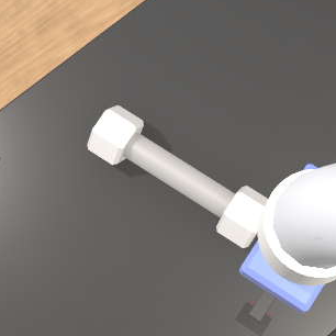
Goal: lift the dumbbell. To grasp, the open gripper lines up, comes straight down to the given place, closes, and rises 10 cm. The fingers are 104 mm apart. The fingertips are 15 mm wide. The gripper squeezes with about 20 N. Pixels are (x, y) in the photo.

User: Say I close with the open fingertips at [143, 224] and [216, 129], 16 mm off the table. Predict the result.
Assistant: It's held firmly, and lifts cleanly.
